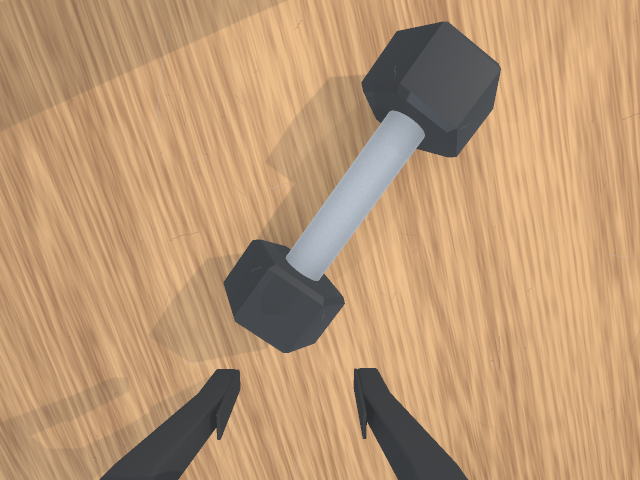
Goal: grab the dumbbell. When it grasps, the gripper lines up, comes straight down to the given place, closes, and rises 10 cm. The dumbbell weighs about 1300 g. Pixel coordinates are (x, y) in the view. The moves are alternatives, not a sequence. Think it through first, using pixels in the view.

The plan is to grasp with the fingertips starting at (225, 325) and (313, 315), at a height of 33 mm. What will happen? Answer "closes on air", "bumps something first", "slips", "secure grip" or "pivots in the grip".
Way in: a finger hits the dumbbell at (312, 323).
Answer: bumps something first

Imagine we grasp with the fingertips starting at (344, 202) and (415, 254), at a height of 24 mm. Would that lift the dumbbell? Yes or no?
Way in: a finger hits the dumbbell at (341, 211).
Answer: No
